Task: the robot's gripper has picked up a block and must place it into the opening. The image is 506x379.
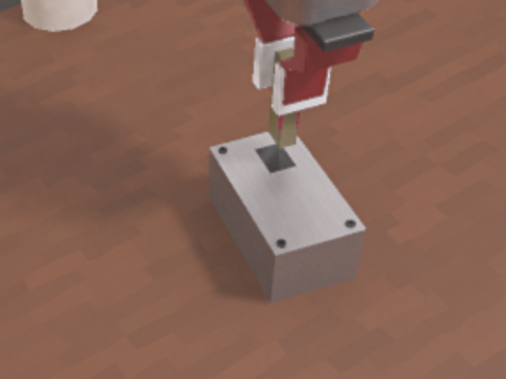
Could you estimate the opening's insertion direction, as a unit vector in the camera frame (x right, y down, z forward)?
[0.10, 0.69, 0.71]
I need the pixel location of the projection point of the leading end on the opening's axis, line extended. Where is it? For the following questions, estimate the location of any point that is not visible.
[276, 140]
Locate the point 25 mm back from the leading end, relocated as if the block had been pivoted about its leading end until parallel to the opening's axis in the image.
[285, 102]
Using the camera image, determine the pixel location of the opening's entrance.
[275, 157]
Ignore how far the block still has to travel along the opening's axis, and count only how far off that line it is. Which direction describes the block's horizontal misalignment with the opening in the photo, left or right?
Right
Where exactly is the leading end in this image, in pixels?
[281, 139]
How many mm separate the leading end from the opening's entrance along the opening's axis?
12 mm
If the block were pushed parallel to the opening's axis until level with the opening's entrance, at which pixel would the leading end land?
[280, 156]
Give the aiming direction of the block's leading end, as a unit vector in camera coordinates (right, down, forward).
[0.10, 0.70, 0.71]
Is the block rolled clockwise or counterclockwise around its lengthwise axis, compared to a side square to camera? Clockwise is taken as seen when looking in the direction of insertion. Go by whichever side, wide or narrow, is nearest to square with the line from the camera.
counterclockwise
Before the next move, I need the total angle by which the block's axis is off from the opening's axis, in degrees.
1
